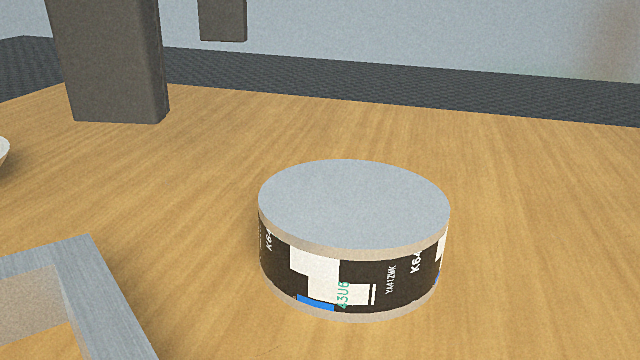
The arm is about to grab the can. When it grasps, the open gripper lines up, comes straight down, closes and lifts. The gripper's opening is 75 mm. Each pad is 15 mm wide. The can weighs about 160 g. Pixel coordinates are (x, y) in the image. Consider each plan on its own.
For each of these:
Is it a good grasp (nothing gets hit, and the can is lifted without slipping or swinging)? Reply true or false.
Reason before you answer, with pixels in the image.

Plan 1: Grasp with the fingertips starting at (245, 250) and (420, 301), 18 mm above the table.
Way in: clear.
The fingers overlap it by 17 mm from their tips.
They meet a corner or a slope.
That's too steep for friction to hold.
Answer: false

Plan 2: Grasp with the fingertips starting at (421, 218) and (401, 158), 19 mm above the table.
Way in: a finger hits the can at (440, 190).
Answer: false
